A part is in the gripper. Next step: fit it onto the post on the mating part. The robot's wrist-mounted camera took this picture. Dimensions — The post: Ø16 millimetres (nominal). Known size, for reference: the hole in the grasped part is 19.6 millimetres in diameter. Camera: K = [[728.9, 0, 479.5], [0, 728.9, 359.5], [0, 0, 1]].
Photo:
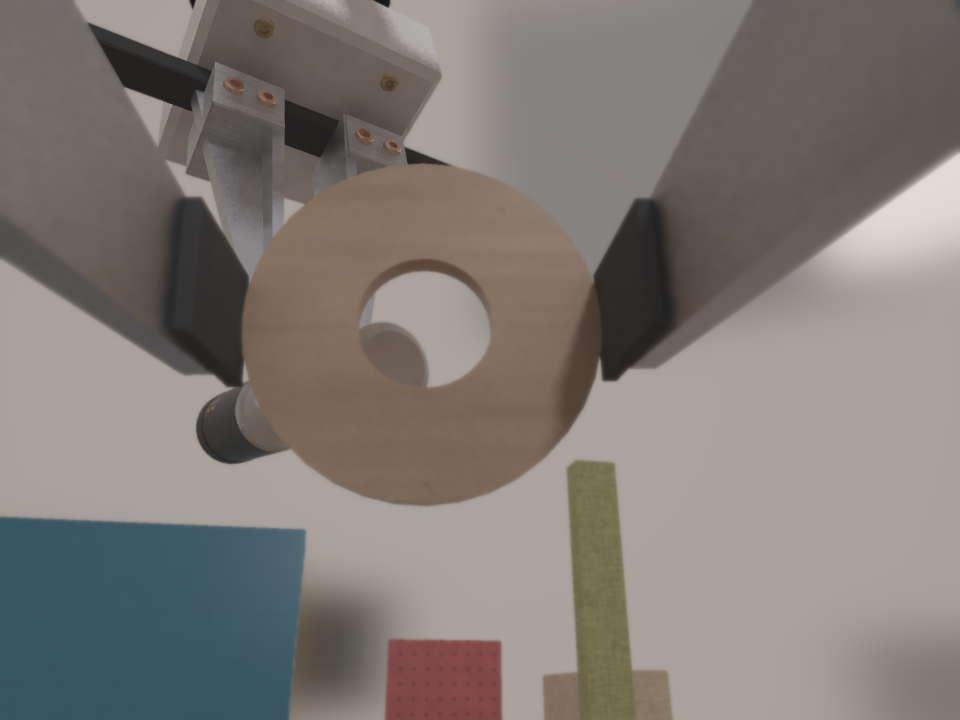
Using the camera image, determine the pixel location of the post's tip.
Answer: [393, 366]

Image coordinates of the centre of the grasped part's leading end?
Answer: [424, 331]

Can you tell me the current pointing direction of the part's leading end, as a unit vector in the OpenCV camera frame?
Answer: [-0.07, 0.29, 0.96]

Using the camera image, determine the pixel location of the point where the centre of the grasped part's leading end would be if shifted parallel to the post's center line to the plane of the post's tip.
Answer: [381, 350]

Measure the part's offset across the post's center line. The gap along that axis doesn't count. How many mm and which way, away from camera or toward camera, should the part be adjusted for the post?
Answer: 1.0 mm away from the camera.

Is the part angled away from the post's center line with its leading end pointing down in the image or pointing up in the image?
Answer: Down

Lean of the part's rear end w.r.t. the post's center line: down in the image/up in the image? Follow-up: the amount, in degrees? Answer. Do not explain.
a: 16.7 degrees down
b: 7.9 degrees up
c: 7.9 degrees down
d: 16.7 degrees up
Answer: d

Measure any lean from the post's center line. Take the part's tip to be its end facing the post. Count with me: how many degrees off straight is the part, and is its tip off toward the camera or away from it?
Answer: 27.5 degrees, away from the camera.

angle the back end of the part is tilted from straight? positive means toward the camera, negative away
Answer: +27.5°

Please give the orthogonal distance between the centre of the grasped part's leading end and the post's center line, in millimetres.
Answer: 3.3 mm
